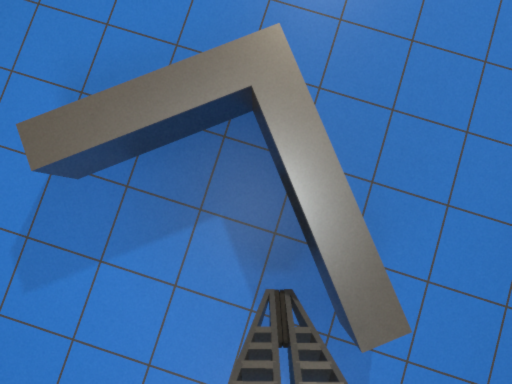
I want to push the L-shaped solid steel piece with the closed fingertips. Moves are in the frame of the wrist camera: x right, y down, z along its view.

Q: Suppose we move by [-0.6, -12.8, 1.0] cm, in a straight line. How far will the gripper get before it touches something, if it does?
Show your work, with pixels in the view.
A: Path of the gripper's tip: [278, 292] to [263, 24]
Height above the table: 0.8 cm to 0.8 cm
After 4.0 cm, a finger hits the L-shaped solid steel piece at [308, 221].
Answer: About 4.0 cm

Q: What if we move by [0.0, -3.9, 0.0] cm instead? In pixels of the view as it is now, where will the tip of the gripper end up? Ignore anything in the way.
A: [278, 206]

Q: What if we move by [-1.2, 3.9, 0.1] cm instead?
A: [252, 376]
